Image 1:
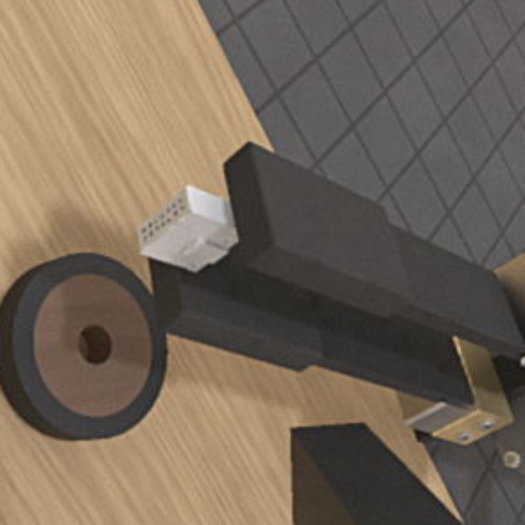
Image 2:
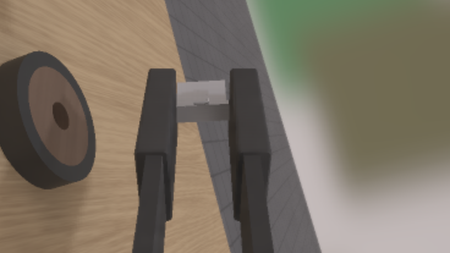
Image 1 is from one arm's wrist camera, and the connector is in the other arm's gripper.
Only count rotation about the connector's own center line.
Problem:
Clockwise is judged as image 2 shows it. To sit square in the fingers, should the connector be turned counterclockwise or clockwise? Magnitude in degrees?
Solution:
3° clockwise
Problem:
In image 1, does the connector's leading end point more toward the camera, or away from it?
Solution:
toward
